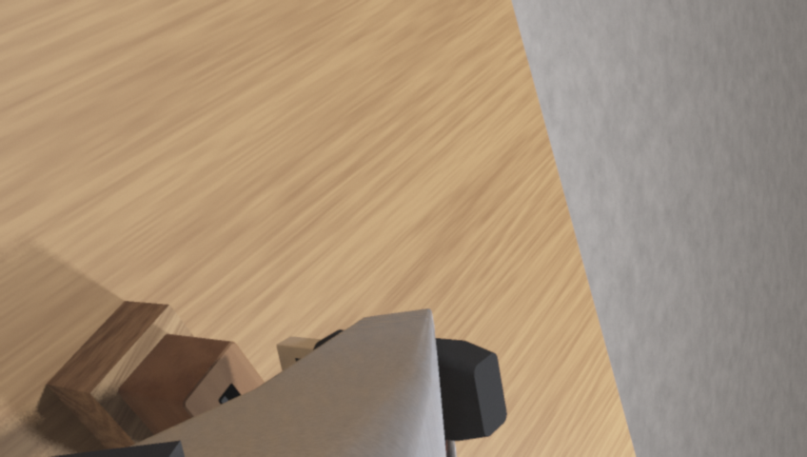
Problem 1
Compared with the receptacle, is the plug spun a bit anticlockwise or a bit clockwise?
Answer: clockwise
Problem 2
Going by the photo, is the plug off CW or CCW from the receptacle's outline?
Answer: It's off 24° CW.
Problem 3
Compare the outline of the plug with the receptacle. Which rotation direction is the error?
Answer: Clockwise
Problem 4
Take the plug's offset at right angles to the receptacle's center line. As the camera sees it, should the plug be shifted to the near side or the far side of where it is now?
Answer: the far side
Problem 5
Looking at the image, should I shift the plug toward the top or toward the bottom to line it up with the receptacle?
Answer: Shift it toward the bottom of the image.
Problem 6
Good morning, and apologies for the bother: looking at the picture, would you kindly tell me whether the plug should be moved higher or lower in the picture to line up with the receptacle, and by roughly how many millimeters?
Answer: Lower, by 10.1 mm
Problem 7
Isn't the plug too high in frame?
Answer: Yes
